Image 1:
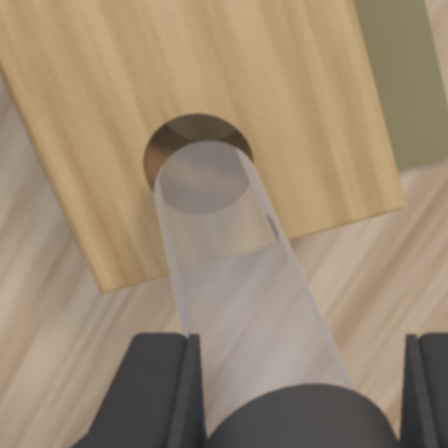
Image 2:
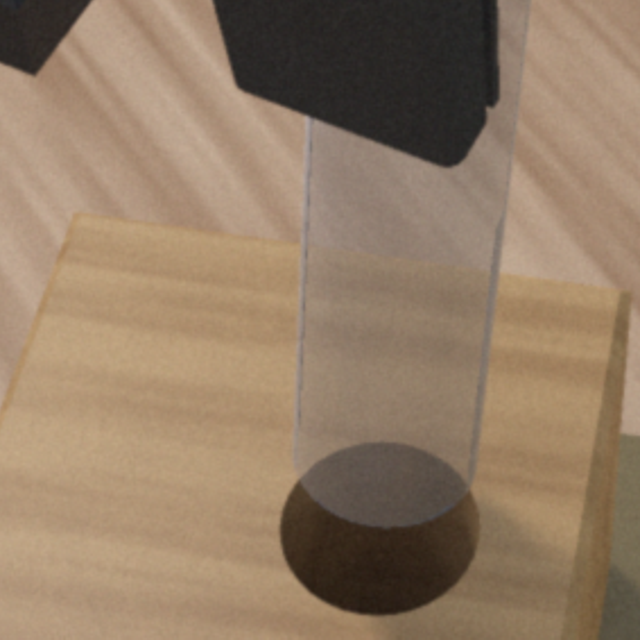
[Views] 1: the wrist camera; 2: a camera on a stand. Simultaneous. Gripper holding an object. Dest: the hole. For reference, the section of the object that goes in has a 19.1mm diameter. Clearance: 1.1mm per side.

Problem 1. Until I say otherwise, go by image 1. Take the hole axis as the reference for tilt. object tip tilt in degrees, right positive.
-9
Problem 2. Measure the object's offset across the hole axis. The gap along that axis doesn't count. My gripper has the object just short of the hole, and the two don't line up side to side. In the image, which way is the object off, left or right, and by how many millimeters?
Right, 1.7 mm
